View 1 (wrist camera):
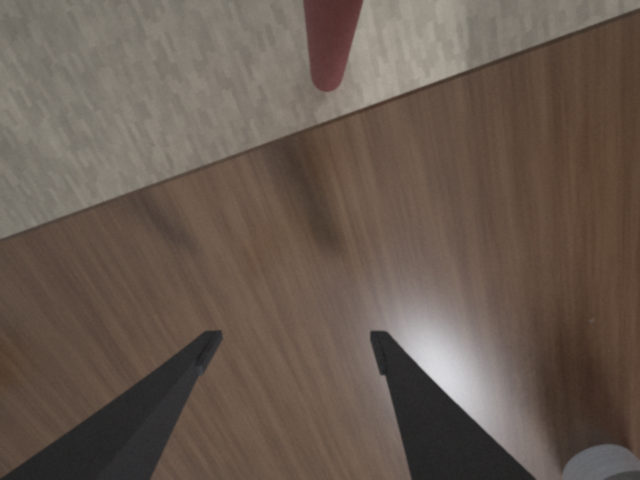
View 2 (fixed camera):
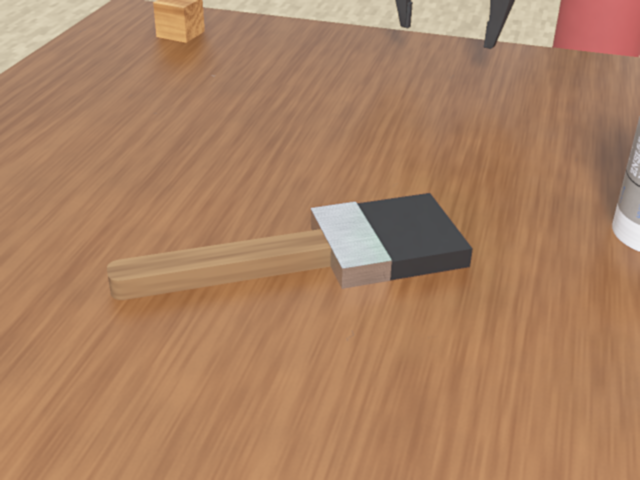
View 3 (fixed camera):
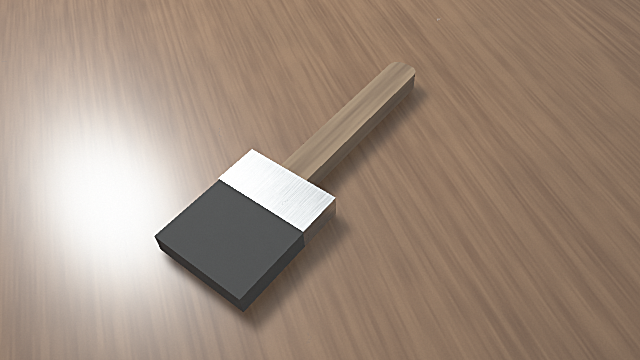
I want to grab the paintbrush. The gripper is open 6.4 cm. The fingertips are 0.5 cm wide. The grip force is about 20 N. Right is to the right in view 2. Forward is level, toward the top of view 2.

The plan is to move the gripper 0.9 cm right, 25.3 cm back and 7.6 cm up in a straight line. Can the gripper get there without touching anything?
Yes.
